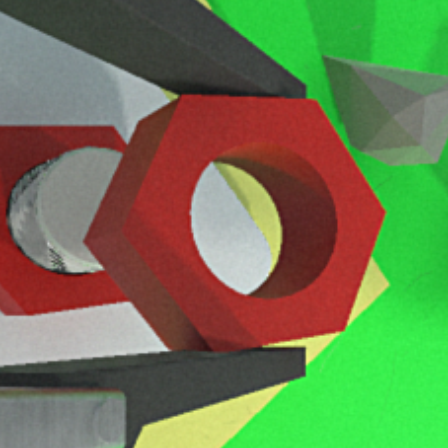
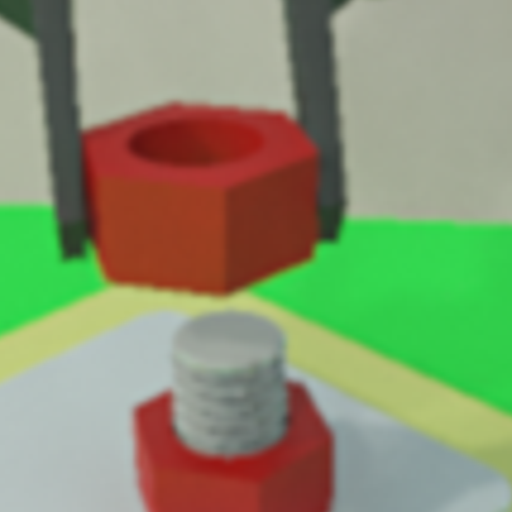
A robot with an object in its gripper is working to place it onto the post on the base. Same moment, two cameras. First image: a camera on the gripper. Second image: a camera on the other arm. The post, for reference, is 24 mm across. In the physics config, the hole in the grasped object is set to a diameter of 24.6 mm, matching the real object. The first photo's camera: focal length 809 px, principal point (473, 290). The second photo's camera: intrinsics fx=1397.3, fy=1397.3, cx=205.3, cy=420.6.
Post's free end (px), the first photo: (104, 207)
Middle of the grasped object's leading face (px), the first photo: (217, 231)
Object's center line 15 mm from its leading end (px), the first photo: (253, 223)
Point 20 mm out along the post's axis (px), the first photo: (142, 196)
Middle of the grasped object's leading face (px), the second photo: (199, 247)
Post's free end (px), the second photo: (228, 336)
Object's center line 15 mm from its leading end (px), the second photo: (196, 170)
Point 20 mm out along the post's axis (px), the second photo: (226, 246)
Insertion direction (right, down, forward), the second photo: [0.03, 0.83, 0.56]
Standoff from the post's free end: 26 mm
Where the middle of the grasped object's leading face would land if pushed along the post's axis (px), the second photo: (203, 366)
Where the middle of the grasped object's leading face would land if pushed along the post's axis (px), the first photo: (161, 241)

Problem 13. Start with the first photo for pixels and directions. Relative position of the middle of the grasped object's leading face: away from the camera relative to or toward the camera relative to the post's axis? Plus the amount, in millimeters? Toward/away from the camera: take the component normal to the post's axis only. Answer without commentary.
Away, 9 mm

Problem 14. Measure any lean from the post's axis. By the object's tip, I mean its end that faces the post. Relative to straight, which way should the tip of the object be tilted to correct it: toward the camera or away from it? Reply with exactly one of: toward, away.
toward
